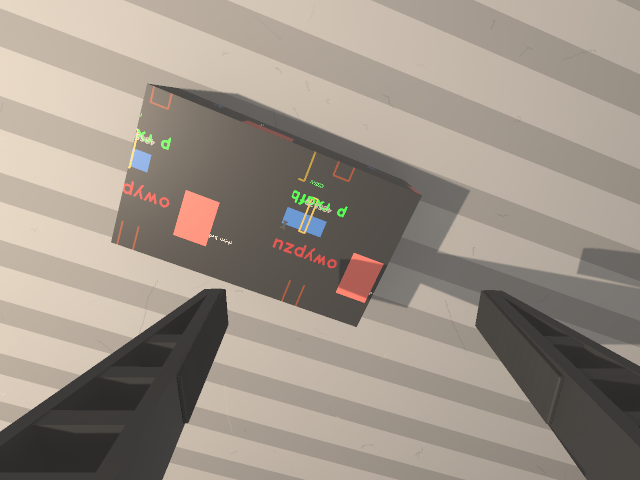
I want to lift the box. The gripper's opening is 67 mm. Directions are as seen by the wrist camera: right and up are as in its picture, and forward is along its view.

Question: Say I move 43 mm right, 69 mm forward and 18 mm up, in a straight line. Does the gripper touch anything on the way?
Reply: Yes.

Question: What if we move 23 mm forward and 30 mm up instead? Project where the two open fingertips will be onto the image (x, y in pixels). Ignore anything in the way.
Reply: [244, 202] and [448, 204]

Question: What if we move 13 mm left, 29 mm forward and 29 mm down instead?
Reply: [209, 374] and [403, 375]
